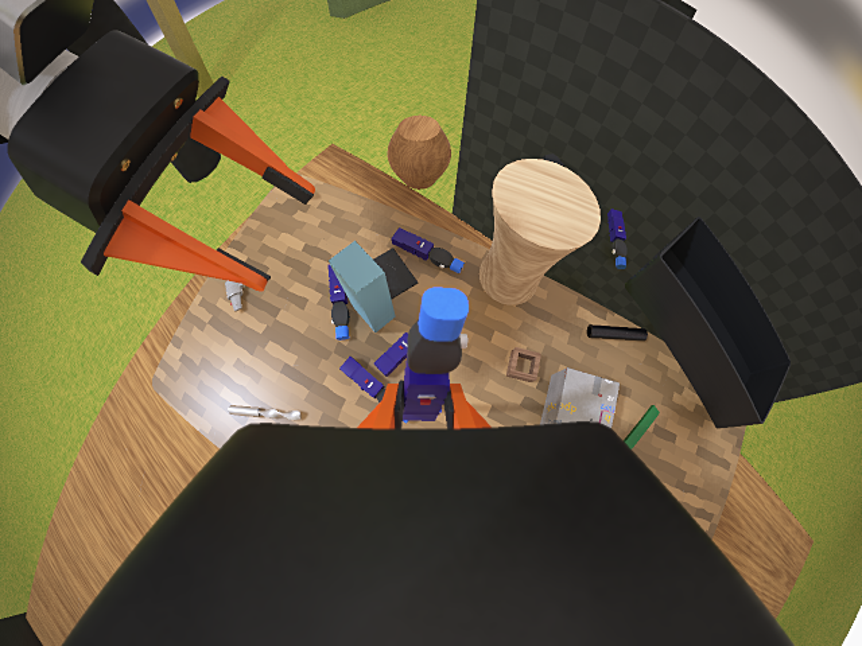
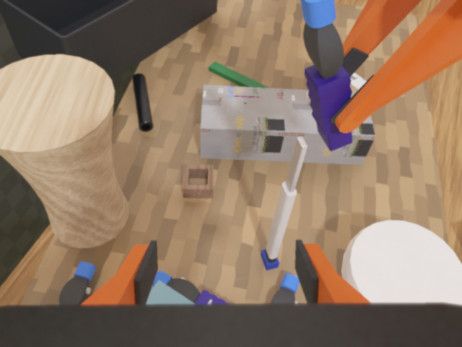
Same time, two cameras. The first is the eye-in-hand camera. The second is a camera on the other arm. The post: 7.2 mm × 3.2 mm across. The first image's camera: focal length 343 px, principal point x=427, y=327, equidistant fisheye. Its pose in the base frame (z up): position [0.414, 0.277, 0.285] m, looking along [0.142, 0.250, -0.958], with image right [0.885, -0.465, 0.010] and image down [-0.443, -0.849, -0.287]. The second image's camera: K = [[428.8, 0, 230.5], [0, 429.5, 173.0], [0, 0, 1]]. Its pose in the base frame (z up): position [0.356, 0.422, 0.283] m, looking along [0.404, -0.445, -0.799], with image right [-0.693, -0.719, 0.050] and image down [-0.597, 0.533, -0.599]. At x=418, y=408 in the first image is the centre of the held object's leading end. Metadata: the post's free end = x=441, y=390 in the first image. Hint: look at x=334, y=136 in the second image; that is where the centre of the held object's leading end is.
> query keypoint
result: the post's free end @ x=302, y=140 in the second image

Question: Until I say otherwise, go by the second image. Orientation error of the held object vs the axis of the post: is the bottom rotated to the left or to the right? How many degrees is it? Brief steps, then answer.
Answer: Bottom at x=334, y=136
50 mm back along its center line: x=323, y=52
If it were straight, that would be at x=366, y=50
The difference has a component of 39.8 px to the left
At about 2.62 px/mm, that's 39.8 / 2.62 = 15.2 mm
Its back end leans asin(15.2 / 50) = 18° that way, so its bottom points to the right
So: Right, 18 deg

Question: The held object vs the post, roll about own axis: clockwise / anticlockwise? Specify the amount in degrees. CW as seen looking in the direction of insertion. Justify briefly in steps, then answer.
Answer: Across its bottom, its midline runs from x=323, y=141 to x=346, y=132
Matched to the post, that would run from x=323, y=141 to x=346, y=132
So it's rolled about 0°
So: 0 deg

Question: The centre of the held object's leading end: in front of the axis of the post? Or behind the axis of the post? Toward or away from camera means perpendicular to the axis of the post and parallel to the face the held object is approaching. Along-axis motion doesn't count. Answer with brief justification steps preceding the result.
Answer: Bottom at x=334, y=136, post at x=302, y=140
Gap along the axis ≈ 12.4 mm
Pushed straight on, it lands at x=328, y=153
Its miss has a component of 4.3 px toward the viewer
Scale that way ≈ 1.47 px/mm
Offset = 4.3 / 1.47 = 2.9 mm
So: In front

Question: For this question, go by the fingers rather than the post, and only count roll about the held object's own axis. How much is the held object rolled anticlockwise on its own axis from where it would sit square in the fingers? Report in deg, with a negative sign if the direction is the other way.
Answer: 1
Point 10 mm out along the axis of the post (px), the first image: x=442, y=387
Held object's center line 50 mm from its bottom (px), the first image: x=432, y=353
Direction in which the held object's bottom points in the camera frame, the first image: [-0.12, 0.56, 0.82]
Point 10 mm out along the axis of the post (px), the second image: x=306, y=127
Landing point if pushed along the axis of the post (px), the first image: x=418, y=410

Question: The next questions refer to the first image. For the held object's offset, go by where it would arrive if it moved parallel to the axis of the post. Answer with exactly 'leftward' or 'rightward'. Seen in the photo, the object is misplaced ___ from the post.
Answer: leftward
